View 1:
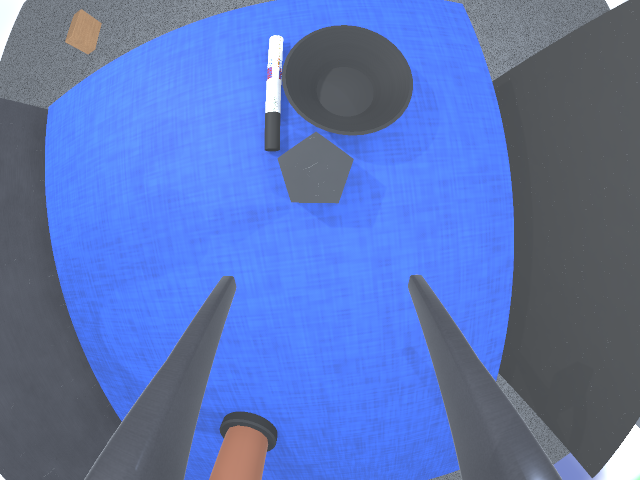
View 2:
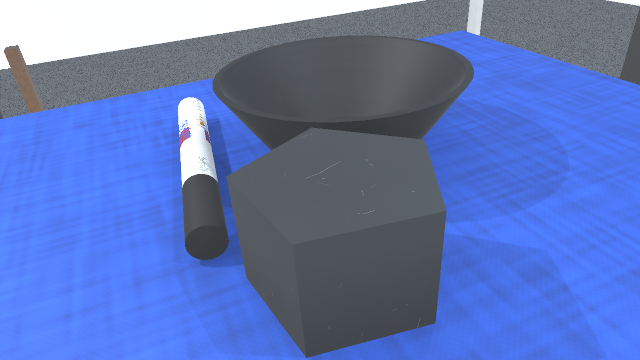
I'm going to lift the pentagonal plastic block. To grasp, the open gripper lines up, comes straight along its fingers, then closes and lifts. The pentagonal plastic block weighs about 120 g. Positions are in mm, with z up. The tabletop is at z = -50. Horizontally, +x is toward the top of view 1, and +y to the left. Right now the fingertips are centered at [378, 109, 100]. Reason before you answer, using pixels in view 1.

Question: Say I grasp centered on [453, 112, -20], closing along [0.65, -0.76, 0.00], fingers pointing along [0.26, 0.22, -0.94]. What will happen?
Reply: Open fingertips: [282, 195] and [354, 135]
Their height above the table: 30 mm
Way in: a finger hits the bowl at [364, 133].
Answer: A finger hits the bowl on the way in.
